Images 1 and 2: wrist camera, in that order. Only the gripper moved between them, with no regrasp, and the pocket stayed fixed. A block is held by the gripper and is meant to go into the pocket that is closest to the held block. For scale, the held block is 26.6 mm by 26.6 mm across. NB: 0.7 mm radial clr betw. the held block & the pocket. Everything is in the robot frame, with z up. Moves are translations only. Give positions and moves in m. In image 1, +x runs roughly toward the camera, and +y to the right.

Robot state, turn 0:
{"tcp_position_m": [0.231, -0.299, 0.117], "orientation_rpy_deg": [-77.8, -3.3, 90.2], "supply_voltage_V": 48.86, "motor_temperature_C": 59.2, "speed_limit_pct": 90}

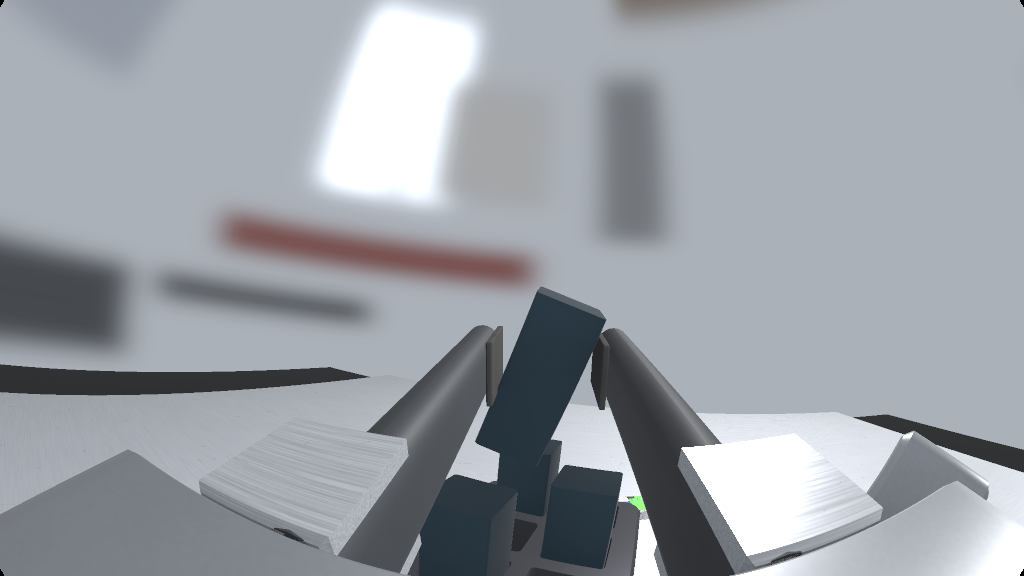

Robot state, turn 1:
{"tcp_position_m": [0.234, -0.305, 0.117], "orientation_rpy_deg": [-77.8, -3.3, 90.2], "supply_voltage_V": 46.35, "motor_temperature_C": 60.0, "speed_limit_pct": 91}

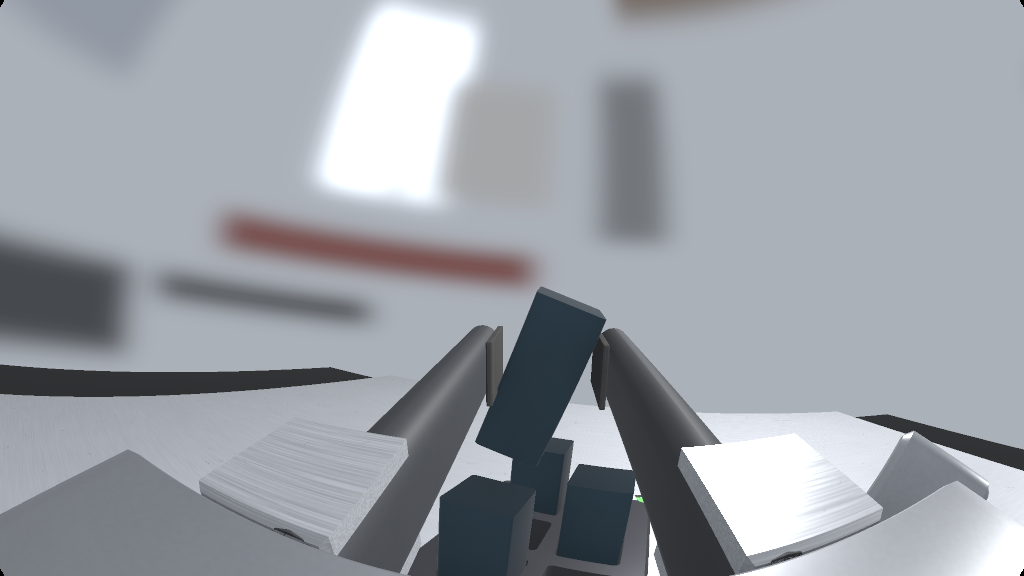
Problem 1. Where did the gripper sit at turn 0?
[0.231, -0.299, 0.117]

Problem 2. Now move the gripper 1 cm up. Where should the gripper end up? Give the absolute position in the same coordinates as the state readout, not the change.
[0.234, -0.305, 0.127]
